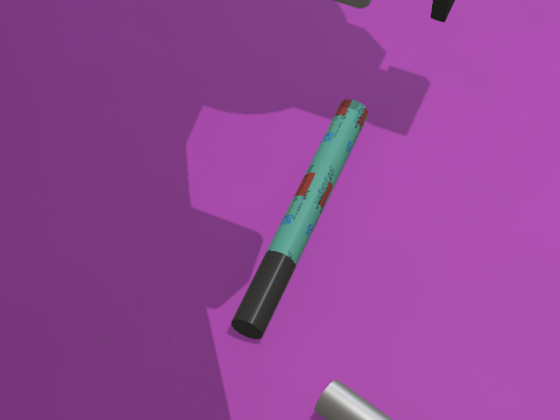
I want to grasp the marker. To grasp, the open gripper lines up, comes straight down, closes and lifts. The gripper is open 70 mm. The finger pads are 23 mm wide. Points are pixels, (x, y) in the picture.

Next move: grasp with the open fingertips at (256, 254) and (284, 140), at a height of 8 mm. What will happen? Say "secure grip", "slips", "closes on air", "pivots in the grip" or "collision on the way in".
collision on the way in
